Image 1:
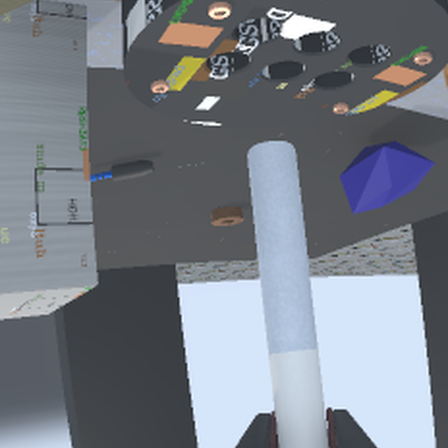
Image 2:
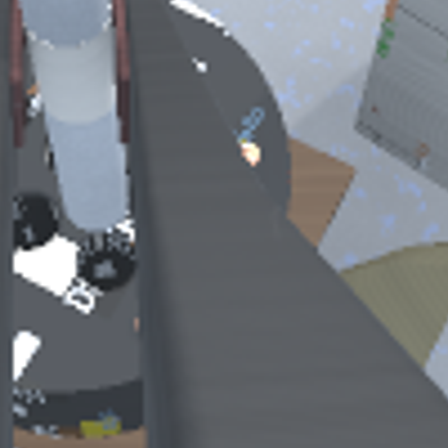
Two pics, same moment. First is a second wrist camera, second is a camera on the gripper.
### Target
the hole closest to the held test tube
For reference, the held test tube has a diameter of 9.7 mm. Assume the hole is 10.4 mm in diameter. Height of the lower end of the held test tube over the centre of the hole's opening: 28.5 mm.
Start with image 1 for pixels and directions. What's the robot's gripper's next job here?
It's lined up and straight, so guide it straight in.
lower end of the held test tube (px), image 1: [271, 148]
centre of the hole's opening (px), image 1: [258, 32]
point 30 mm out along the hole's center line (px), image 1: [273, 155]
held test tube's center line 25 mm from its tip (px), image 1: [283, 267]
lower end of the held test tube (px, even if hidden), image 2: [96, 203]
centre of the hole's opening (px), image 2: [105, 261]
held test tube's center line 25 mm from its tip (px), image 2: [86, 139]
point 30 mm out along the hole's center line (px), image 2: [94, 201]
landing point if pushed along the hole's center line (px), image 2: [106, 259]
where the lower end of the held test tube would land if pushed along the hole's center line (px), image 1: [257, 33]
